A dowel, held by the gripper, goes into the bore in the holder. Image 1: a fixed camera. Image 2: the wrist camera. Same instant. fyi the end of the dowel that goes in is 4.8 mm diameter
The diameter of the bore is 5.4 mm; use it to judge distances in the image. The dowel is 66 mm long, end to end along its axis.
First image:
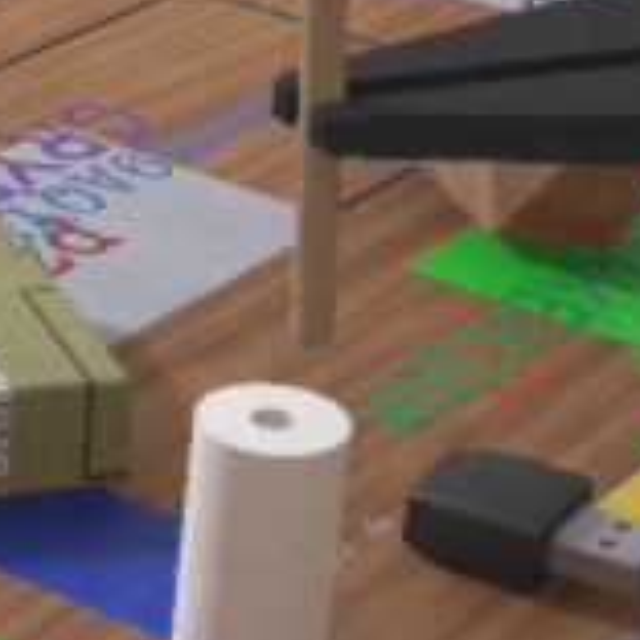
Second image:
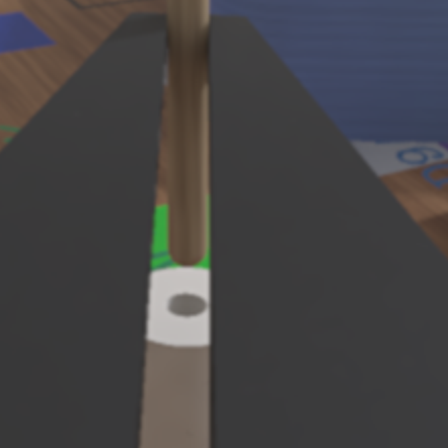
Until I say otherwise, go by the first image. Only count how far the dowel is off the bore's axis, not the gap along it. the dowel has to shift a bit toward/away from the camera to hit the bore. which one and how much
toward, 2.2 mm

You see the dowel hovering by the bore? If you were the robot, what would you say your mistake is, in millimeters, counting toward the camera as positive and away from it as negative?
-2.2 mm

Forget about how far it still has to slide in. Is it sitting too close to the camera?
No

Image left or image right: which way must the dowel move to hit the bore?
Image left

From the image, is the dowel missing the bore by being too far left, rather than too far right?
No

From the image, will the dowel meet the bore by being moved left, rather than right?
Yes

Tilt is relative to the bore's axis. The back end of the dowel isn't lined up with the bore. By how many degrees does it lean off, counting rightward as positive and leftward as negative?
-4°

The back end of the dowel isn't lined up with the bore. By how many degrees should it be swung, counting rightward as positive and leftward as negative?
+4°

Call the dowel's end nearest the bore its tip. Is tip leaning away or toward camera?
away

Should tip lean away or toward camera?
toward

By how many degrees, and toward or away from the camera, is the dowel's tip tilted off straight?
4 degrees, away from the camera.
